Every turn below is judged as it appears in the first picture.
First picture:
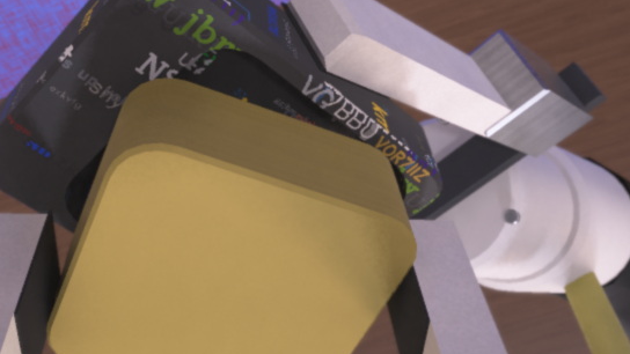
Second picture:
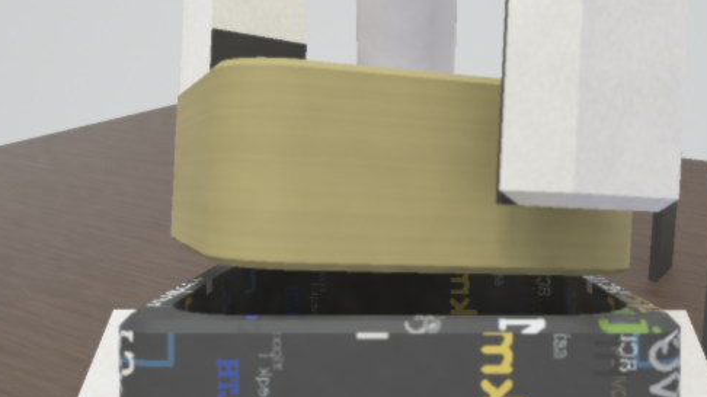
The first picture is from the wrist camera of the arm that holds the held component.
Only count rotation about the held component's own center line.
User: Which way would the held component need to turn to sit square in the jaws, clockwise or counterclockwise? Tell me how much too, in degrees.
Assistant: 21 degrees counterclockwise
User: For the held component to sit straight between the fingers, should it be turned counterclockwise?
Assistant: yes
